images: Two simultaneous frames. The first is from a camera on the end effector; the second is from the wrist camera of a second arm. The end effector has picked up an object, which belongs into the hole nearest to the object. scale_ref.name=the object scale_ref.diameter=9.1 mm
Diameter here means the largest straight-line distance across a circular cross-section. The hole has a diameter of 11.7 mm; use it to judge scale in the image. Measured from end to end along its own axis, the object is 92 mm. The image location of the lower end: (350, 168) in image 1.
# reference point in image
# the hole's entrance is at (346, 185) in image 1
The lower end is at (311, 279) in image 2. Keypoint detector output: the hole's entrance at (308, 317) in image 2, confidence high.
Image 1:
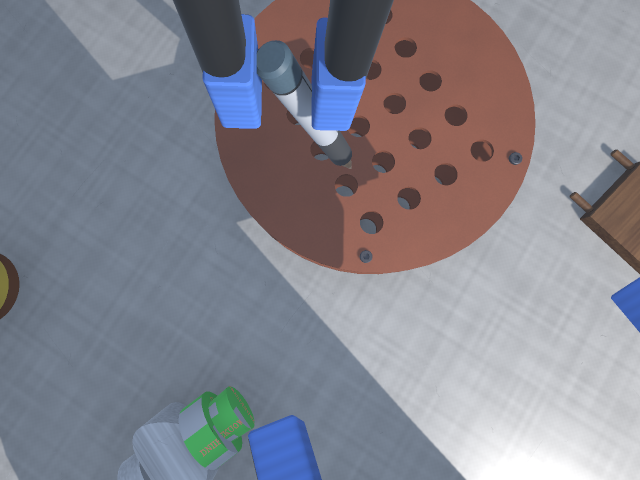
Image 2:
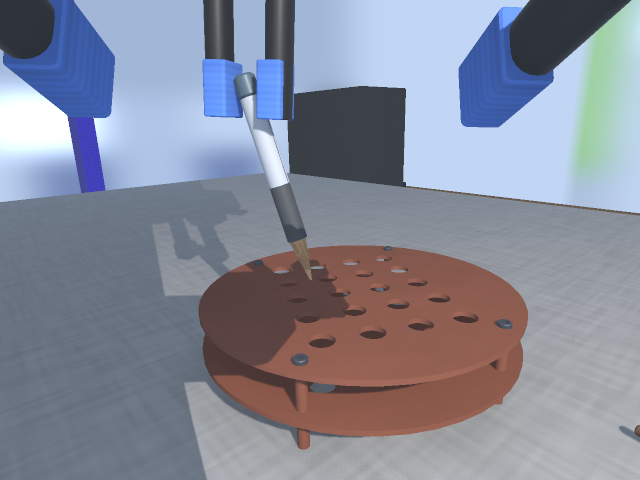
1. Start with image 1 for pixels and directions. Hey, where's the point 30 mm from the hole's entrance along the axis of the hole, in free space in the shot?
(351, 166)
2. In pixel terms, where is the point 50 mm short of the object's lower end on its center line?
(321, 127)
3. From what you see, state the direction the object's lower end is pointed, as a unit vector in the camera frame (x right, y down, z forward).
[0.29, 0.10, 0.95]
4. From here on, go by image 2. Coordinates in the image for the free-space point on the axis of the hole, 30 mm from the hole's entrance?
(306, 255)
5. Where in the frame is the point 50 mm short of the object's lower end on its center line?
(275, 174)
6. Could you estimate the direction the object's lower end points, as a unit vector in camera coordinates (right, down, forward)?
[0.30, 0.93, 0.21]
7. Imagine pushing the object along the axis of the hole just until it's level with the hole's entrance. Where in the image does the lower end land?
(312, 314)
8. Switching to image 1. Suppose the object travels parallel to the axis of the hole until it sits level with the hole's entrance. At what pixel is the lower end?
(347, 178)
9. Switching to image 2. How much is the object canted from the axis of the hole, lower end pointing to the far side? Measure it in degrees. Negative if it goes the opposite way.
-4
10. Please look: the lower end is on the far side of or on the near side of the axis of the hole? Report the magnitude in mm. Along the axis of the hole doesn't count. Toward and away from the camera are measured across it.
far side, 3.0 mm
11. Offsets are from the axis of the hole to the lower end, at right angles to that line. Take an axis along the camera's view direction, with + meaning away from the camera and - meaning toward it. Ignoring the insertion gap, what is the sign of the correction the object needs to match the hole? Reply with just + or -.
-
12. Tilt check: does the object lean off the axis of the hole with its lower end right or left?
right
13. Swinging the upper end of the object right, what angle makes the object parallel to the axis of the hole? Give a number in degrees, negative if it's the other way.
16
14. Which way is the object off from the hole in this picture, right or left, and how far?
Right, 1.9 mm
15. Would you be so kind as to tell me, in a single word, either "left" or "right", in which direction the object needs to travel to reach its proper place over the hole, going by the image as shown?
left
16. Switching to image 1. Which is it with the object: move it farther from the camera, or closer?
Move it closer to the camera, 3.6 mm.
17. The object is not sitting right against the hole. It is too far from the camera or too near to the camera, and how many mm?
Too far from the camera, by 3.6 mm.
